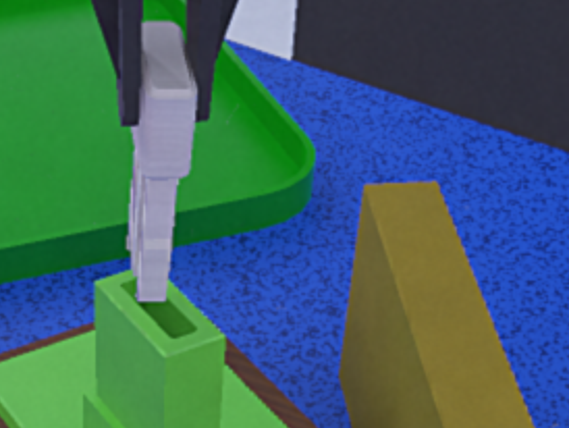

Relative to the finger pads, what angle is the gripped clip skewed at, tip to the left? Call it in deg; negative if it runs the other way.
3
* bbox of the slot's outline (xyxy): [118, 275, 199, 340]
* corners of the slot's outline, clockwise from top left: x=118, y=284, x=145, y=275, x=199, y=330, x=172, y=340
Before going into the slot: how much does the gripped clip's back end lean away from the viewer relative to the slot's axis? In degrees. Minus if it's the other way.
-2
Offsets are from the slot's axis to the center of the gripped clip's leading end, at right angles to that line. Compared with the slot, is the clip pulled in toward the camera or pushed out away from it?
Pushed out
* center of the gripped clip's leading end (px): x=146, y=272
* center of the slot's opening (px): x=158, y=306
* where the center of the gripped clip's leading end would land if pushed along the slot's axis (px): x=145, y=293
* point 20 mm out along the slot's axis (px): x=160, y=208
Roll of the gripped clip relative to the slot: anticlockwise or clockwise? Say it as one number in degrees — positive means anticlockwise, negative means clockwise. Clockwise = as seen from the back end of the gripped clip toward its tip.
-23
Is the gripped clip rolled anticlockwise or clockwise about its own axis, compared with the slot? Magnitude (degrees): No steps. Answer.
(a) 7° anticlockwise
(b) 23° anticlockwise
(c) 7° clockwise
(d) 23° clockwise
d
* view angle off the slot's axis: 54°
